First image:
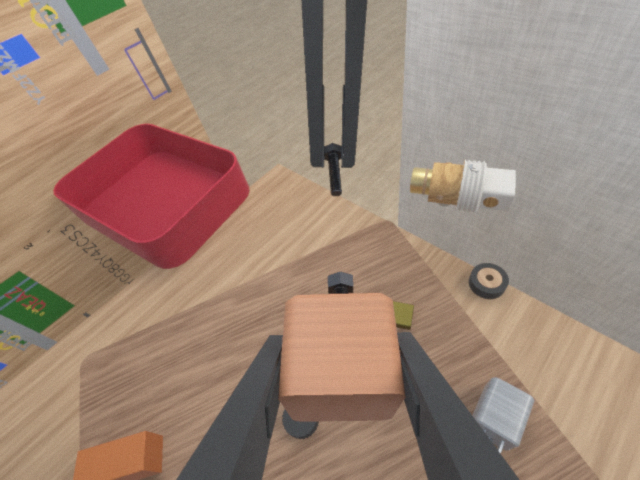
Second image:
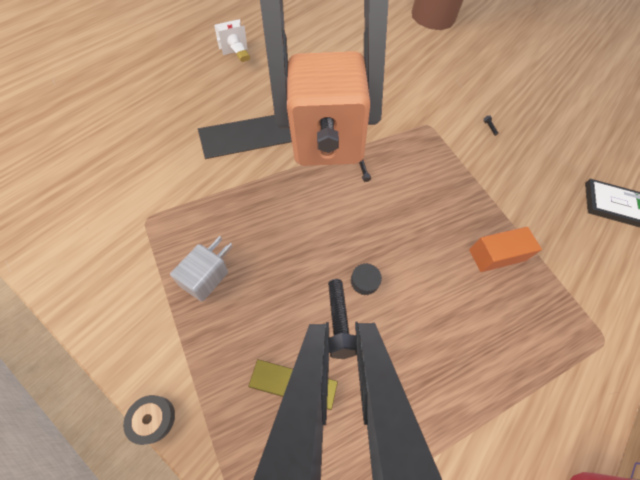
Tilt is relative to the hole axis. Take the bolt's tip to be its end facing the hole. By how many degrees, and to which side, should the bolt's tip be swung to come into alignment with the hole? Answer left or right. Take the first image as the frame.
3 degrees, left
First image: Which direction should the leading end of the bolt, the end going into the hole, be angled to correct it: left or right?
left
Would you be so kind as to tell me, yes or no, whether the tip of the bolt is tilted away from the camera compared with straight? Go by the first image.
Yes
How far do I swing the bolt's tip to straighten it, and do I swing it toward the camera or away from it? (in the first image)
12°, toward the camera
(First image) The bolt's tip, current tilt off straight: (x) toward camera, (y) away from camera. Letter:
y
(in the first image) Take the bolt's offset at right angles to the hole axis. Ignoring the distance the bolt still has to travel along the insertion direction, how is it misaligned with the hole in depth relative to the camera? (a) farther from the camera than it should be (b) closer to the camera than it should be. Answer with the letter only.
b
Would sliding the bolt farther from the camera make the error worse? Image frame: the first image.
No
